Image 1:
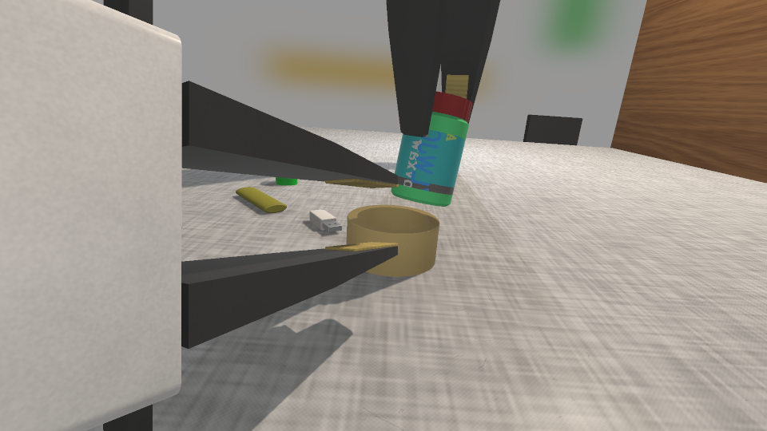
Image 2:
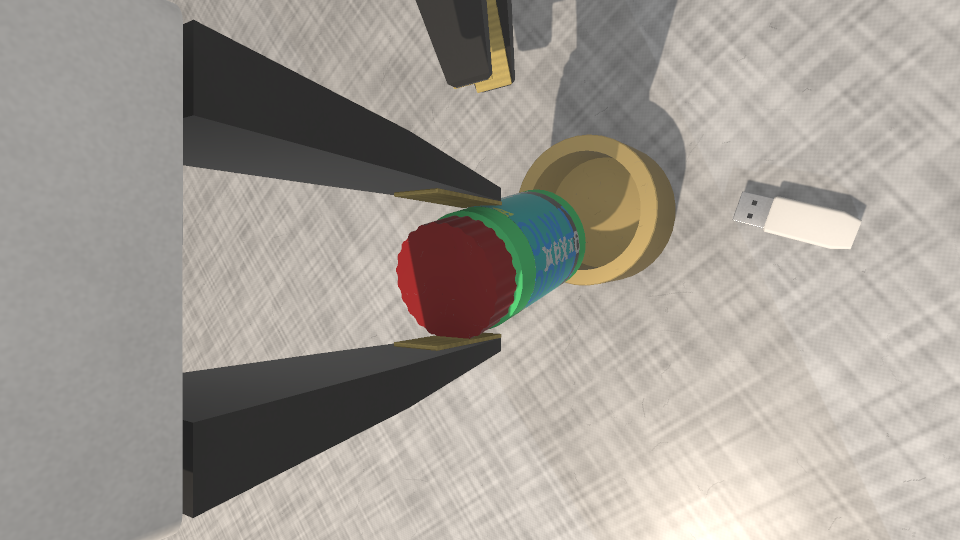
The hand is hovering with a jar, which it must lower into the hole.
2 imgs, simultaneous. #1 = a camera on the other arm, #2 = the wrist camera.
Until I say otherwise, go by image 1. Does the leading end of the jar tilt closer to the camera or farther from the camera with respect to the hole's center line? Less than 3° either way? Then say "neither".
closer

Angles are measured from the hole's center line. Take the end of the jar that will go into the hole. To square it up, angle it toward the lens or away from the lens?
Away from the lens

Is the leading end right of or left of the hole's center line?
right

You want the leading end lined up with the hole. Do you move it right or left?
left

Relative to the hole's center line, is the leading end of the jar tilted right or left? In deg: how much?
7° left

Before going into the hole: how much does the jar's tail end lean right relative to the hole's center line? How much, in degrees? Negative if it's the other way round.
7

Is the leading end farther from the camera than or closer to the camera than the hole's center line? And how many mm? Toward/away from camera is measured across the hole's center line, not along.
2 mm farther

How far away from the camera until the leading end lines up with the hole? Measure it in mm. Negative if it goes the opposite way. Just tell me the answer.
-2
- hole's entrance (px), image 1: (393, 217)
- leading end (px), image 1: (419, 200)
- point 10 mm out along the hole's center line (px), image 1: (394, 203)
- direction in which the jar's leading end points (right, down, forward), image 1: [-0.20, 0.97, 0.15]
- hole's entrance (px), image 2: (581, 210)
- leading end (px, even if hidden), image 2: (540, 238)
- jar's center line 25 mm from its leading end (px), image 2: (511, 252)
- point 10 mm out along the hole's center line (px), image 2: (571, 209)
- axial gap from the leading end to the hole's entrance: 13 mm
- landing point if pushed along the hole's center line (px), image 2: (554, 238)
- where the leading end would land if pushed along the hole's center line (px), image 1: (418, 218)
